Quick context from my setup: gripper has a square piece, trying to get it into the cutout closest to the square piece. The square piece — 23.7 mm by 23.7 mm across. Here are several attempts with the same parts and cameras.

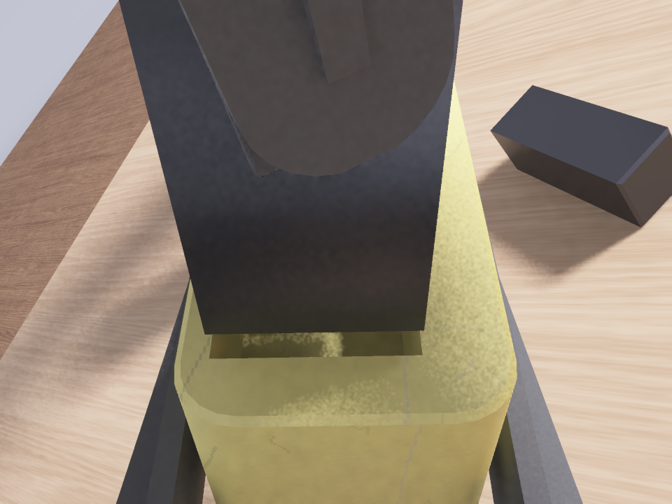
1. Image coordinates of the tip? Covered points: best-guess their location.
(316, 259)

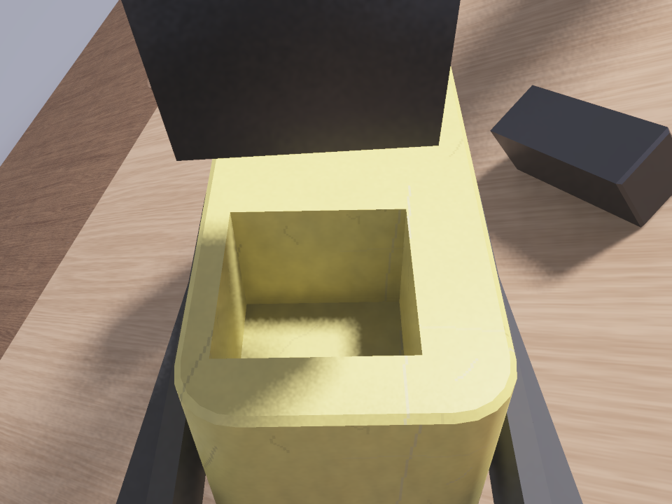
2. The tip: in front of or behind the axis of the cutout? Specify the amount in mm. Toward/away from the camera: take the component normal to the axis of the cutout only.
behind, 4.4 mm
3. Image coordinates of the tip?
(304, 70)

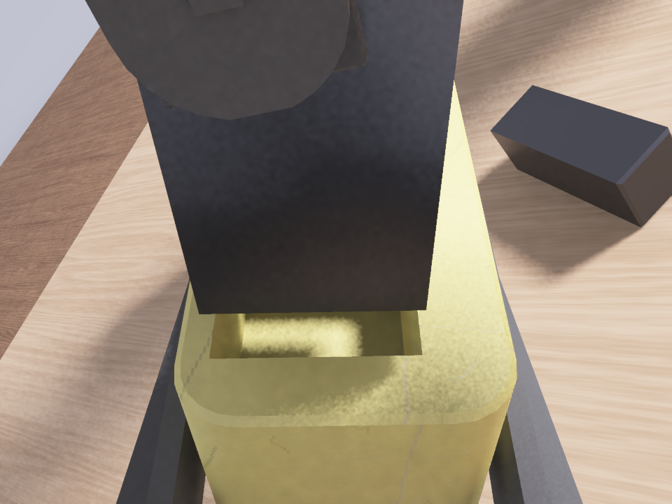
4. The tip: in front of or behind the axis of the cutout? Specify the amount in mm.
0.0 mm
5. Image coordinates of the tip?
(314, 238)

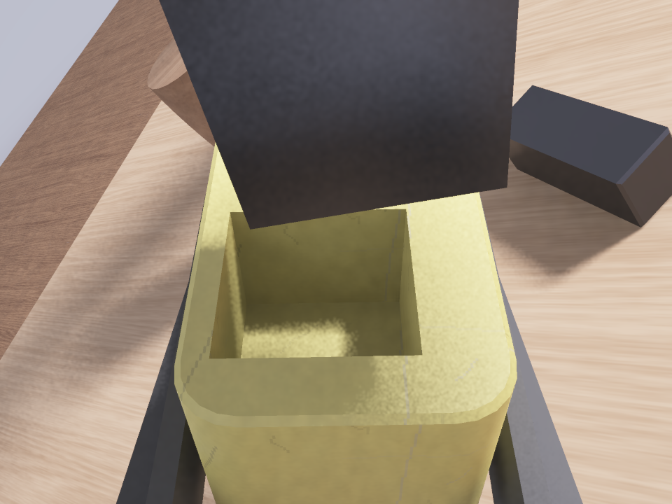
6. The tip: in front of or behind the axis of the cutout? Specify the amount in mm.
behind, 1.2 mm
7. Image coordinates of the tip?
(364, 130)

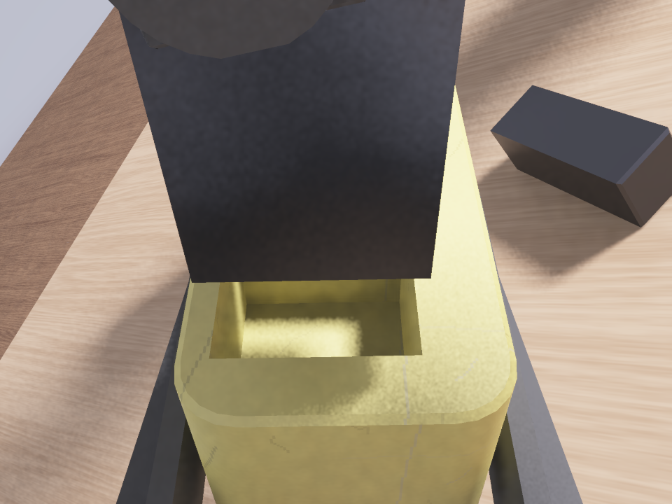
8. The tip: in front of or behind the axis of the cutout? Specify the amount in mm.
behind, 0.1 mm
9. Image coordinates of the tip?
(313, 206)
